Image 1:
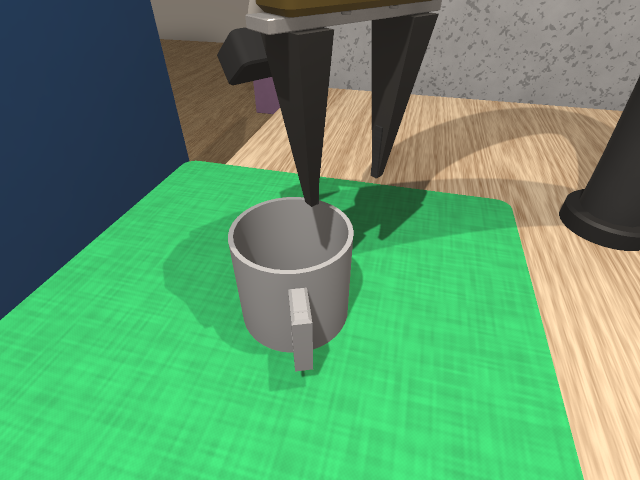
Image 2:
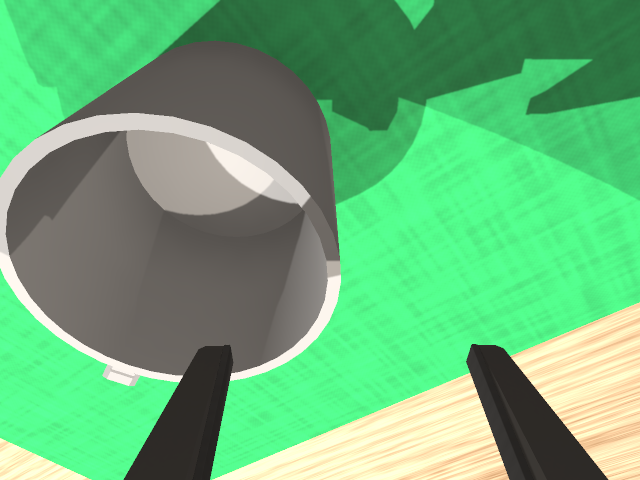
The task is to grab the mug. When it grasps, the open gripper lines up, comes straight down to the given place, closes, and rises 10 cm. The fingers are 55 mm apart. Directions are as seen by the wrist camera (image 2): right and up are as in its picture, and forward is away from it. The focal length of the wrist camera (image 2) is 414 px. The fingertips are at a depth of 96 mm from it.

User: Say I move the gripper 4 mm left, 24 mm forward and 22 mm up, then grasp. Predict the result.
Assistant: It's held firmly, and lifts cleanly.

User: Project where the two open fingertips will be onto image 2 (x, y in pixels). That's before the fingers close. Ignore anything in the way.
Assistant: [235, 253] and [424, 253]

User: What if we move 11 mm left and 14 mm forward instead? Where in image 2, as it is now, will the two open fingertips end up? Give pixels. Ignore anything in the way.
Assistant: [201, 338] and [407, 338]

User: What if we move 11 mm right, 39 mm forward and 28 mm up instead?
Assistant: [292, 233] and [460, 233]

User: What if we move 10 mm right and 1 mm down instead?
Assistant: [274, 356] and [510, 355]

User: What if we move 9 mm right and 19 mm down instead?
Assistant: [272, 436] and [508, 435]
